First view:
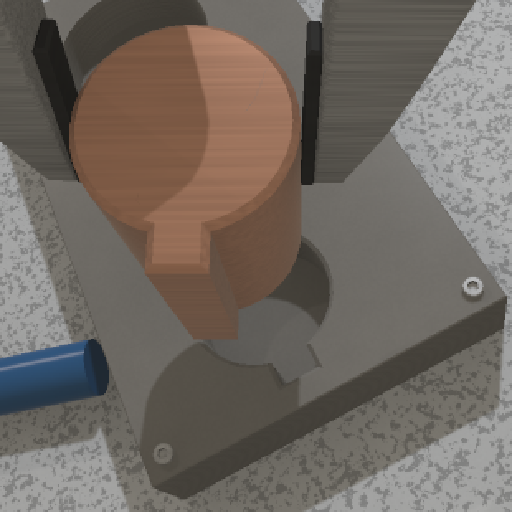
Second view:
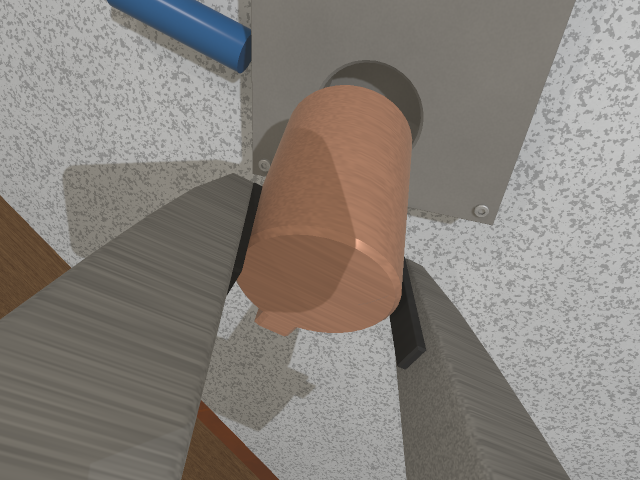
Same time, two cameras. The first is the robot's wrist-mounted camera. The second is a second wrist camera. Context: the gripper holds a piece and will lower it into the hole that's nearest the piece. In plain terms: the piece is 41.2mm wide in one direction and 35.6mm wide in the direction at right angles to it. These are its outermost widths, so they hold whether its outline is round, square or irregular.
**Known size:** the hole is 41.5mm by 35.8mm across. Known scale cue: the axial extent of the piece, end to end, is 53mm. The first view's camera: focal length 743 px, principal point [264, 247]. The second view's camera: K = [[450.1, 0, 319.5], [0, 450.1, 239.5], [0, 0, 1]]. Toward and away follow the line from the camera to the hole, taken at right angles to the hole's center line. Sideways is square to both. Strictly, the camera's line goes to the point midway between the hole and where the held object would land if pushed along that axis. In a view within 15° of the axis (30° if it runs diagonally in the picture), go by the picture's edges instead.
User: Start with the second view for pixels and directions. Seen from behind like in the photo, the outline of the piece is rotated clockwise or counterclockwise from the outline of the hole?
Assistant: clockwise

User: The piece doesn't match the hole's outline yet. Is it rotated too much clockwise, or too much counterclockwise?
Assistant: It's rotated too much clockwise.

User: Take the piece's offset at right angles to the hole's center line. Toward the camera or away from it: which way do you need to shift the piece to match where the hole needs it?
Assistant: Away

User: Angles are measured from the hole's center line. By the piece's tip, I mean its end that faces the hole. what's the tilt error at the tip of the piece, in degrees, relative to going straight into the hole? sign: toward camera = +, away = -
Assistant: +9°

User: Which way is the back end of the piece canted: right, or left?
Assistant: It's canted right.
